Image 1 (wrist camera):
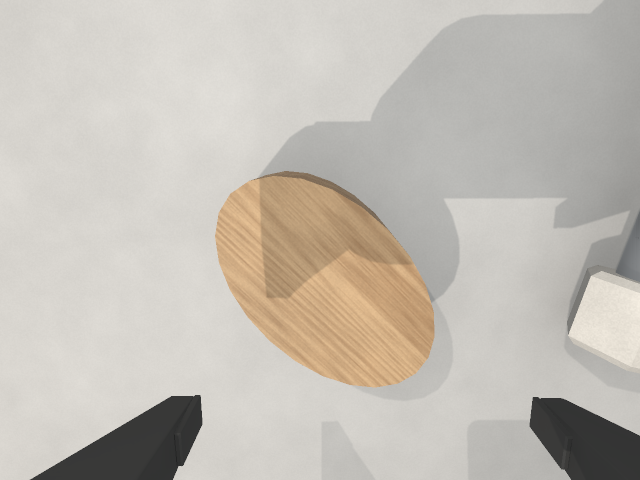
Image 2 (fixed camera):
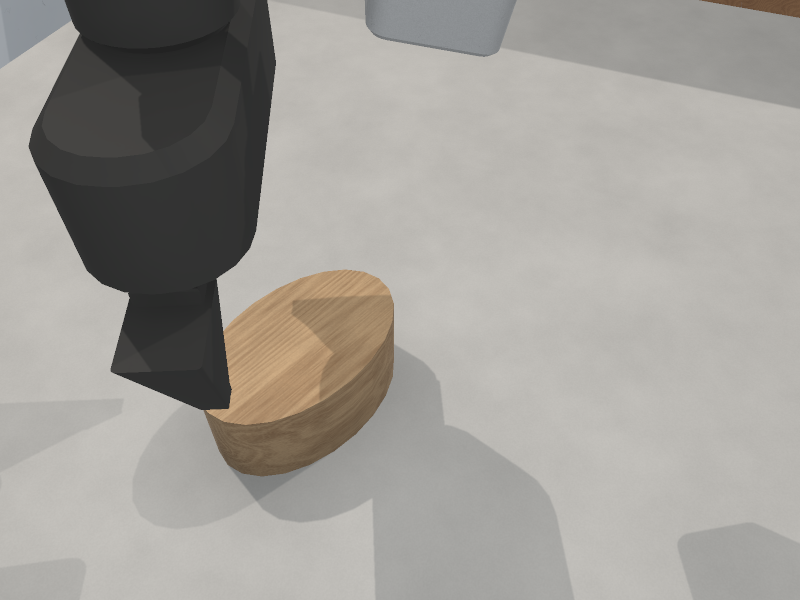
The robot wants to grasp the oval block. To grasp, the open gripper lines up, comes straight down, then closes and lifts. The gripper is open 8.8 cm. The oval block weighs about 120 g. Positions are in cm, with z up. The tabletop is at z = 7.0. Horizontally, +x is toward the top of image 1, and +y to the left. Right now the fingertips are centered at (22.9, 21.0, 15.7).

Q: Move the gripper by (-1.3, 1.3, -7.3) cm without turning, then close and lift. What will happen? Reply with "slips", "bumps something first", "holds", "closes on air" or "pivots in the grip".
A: slips
